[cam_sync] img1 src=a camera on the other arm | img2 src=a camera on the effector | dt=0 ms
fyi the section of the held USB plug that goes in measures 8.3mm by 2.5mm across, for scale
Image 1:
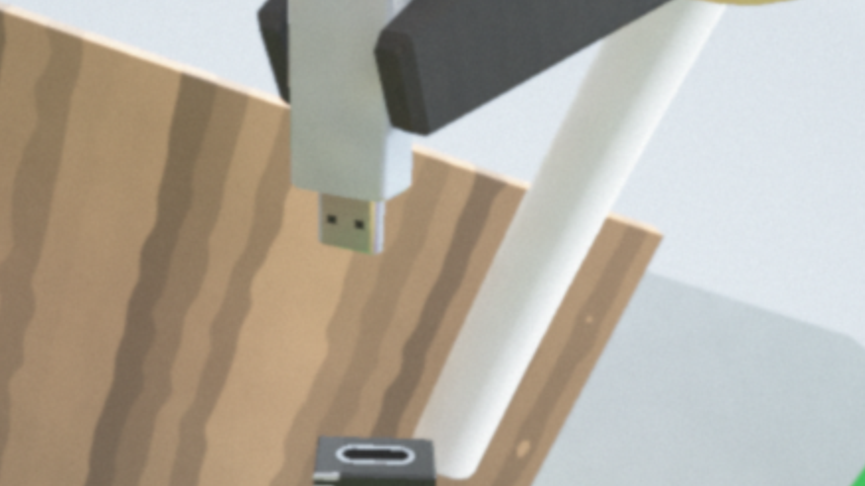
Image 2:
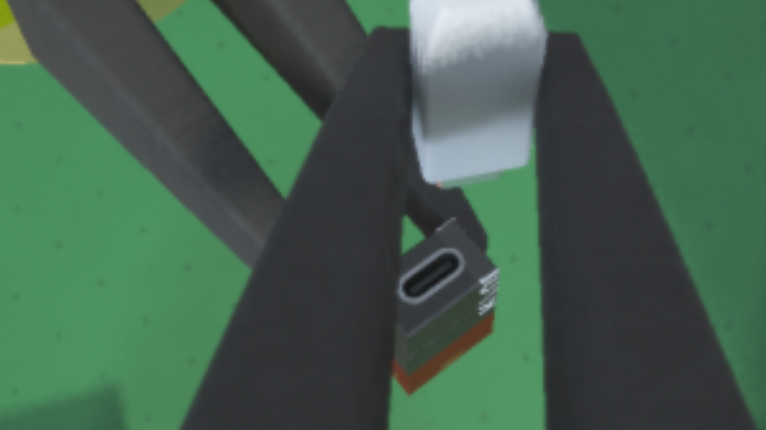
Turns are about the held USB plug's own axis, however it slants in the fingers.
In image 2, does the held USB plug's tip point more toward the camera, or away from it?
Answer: away

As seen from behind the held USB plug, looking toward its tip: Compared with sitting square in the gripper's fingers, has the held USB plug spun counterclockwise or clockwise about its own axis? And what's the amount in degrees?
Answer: counterclockwise, 13.8 degrees

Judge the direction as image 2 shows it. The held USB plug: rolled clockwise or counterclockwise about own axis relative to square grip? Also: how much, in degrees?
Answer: counterclockwise, 13.8 degrees

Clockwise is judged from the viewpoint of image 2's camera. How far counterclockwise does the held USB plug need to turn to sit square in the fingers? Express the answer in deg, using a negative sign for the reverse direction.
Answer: -13.8
